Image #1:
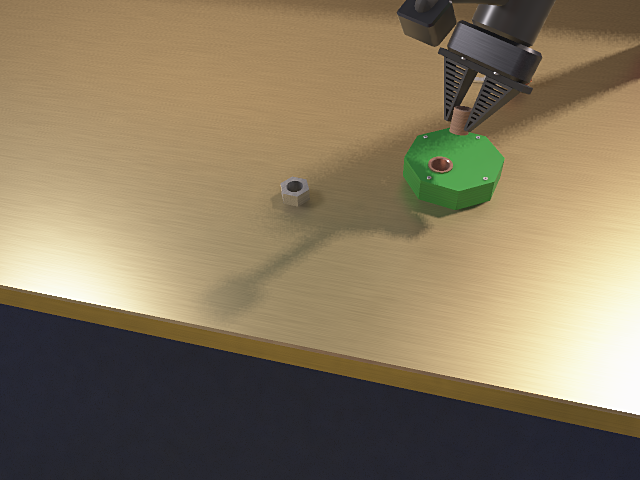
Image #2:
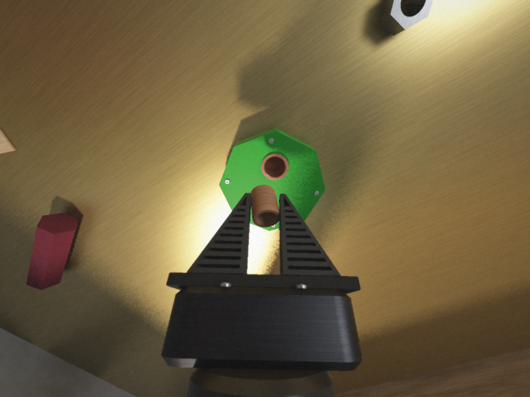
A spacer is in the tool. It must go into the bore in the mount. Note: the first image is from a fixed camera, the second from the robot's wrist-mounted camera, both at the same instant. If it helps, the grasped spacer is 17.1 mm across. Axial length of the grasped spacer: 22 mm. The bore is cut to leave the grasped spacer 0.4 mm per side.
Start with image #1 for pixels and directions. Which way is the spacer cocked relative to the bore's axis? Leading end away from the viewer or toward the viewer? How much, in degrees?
19° toward

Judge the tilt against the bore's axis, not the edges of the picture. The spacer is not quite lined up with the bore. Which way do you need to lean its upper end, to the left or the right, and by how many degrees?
To the left, 3°

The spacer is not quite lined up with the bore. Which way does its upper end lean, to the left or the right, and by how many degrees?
To the right, 3°
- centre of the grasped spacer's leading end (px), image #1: [458, 132]
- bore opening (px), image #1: [440, 164]
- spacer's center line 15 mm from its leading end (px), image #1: [462, 116]
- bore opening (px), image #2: [275, 167]
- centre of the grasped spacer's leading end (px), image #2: [262, 194]
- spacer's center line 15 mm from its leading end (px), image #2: [265, 210]
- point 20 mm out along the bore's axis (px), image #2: [275, 175]
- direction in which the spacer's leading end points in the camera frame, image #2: [-0.12, -0.69, 0.71]
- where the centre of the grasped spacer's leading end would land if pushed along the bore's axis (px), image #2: [263, 175]
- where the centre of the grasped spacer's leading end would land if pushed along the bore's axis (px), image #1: [453, 165]
